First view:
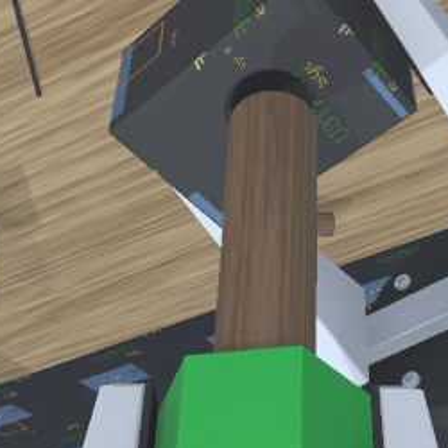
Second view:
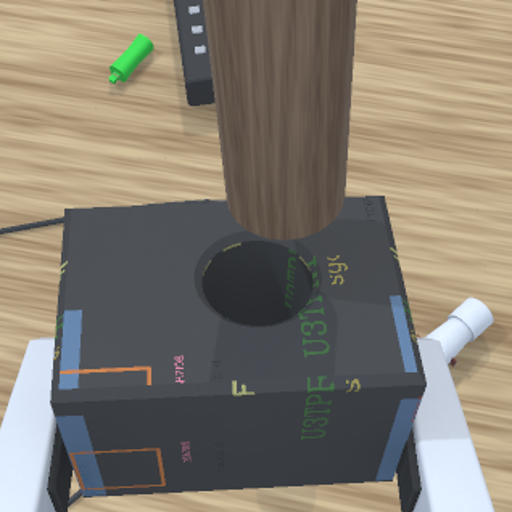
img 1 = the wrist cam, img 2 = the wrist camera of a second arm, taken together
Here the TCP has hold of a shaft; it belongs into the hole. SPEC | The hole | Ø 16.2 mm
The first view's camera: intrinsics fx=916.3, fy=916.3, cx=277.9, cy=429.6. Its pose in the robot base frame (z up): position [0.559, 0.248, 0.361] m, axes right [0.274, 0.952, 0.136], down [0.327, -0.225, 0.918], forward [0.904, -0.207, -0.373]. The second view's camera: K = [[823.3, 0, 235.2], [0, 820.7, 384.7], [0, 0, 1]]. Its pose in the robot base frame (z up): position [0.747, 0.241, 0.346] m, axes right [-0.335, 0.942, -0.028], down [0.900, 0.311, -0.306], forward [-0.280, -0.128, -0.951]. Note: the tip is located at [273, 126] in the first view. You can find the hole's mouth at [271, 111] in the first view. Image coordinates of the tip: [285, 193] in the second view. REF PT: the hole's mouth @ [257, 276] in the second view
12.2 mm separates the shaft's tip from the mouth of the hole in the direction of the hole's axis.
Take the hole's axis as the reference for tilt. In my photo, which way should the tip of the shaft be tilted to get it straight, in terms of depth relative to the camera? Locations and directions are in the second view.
Toward the camera
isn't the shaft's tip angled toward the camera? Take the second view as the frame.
no
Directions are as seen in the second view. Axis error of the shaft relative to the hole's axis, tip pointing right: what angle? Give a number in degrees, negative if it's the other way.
4
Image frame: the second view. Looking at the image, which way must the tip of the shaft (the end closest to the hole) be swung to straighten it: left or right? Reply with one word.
left
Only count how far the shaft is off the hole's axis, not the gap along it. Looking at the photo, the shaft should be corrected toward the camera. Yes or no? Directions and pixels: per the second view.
Yes
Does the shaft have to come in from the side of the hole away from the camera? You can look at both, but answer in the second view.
Yes
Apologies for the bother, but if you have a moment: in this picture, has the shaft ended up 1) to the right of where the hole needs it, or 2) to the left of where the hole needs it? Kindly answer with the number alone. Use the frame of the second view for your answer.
1
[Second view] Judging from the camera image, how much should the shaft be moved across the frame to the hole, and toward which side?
3.2 mm toward the left
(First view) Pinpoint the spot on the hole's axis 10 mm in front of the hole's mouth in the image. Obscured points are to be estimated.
[271, 143]
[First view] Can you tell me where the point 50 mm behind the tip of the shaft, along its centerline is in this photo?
[265, 353]
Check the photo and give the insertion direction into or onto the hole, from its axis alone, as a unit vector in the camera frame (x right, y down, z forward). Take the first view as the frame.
[0.00, -0.81, 0.58]
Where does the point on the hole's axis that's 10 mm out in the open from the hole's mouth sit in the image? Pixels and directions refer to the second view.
[259, 227]
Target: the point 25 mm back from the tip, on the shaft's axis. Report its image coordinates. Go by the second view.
[280, 32]
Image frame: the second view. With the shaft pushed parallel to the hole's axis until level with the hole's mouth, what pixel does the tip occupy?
[281, 255]
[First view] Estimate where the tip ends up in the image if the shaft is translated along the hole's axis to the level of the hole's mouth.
[273, 86]
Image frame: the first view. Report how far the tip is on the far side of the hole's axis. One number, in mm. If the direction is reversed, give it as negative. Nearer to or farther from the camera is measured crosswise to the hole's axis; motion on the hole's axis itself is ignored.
-5.3
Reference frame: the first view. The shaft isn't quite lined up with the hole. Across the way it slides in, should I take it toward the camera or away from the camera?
away
